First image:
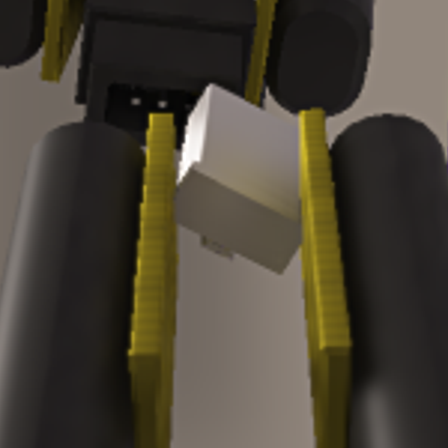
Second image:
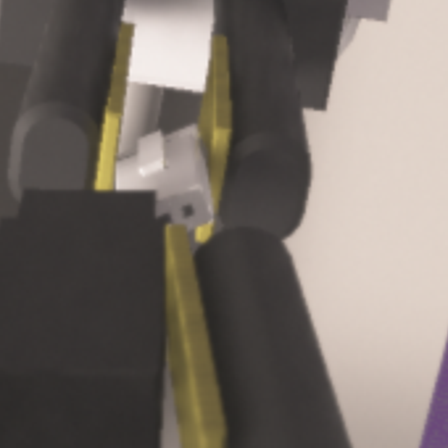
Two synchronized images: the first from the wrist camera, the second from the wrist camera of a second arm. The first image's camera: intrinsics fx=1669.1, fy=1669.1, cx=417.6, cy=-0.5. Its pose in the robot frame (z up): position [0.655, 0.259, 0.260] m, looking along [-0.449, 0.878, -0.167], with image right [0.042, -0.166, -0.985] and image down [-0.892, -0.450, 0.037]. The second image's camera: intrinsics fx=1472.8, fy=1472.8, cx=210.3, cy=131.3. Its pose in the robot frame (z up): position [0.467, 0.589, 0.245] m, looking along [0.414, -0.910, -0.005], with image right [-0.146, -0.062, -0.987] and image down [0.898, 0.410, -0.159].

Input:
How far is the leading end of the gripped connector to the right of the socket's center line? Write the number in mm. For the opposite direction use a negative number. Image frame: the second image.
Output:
9.4
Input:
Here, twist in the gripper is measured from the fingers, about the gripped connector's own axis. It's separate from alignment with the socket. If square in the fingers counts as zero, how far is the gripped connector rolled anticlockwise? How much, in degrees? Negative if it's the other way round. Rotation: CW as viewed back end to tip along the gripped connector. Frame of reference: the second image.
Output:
-30
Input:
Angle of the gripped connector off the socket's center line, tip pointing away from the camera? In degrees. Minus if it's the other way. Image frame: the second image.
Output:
-7
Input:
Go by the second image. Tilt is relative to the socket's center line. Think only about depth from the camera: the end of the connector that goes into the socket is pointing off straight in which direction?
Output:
Toward the camera
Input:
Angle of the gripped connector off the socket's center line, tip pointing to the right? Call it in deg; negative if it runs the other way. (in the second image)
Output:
3
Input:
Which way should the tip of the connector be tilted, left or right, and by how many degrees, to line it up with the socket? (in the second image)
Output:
Left, 3 degrees
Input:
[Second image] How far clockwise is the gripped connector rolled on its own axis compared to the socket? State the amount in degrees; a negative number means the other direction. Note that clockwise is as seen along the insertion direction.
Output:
22
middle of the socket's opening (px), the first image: (161, 110)
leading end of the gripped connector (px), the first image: (245, 125)
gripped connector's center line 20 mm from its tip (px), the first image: (238, 207)
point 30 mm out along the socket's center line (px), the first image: (150, 269)
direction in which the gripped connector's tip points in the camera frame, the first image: [-0.06, -0.34, 0.94]
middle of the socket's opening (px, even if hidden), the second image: (91, 223)
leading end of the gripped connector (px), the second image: (165, 219)
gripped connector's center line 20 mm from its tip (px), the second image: (160, 167)
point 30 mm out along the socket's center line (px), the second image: (105, 126)
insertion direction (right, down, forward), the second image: [0.00, 0.42, -0.91]
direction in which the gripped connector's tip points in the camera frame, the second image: [0.06, 0.32, -0.95]
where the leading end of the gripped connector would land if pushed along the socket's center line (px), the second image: (165, 225)
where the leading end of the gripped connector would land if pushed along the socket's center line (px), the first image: (245, 117)
